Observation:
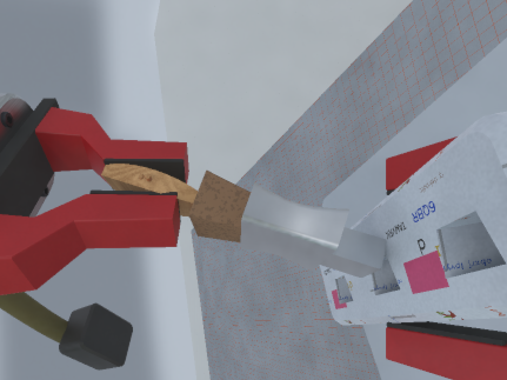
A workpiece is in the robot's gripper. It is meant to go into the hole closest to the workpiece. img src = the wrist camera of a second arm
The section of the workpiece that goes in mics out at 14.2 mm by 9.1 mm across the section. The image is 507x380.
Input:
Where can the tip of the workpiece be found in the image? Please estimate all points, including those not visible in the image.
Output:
(375, 259)

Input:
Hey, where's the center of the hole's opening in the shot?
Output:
(381, 275)

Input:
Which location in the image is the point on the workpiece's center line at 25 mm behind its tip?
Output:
(288, 232)

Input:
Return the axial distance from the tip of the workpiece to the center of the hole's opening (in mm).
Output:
2.4

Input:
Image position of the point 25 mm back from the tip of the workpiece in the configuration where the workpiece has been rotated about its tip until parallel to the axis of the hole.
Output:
(286, 274)

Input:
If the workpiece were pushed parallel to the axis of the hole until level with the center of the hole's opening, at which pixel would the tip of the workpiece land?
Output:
(384, 258)

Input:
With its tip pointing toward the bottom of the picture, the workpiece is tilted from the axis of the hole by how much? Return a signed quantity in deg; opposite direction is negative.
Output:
29

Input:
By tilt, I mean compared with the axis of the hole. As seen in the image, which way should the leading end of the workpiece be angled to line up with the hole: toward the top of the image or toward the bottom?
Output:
top

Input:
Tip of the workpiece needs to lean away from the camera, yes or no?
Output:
Yes

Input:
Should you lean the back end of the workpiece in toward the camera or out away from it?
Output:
toward

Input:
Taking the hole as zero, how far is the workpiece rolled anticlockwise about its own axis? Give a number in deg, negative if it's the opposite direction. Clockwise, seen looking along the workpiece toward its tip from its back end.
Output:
0

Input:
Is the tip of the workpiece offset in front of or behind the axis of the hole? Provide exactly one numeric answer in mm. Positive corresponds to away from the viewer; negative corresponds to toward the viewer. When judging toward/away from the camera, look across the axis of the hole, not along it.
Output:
-3.6

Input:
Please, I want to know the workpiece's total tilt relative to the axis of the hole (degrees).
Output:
30
